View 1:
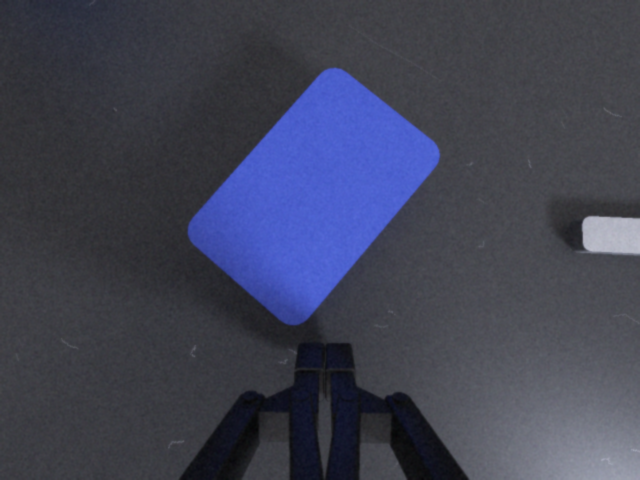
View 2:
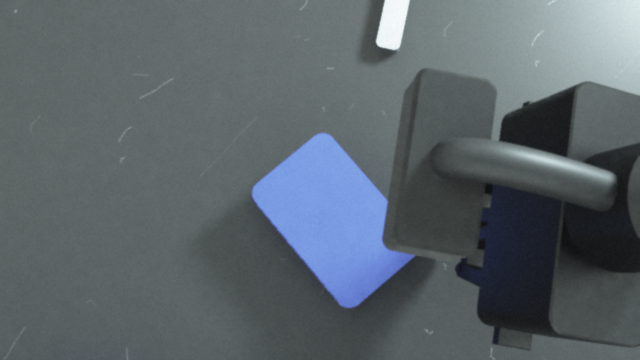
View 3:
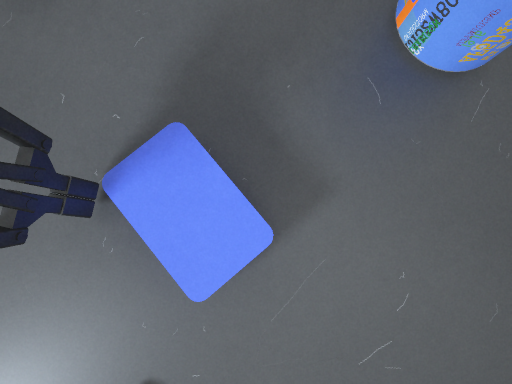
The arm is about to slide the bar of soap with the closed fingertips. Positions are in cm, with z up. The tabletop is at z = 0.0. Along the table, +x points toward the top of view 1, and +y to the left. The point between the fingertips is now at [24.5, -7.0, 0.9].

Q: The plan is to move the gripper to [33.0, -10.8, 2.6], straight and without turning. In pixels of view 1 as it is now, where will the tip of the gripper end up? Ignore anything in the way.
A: [425, 134]

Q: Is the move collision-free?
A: No
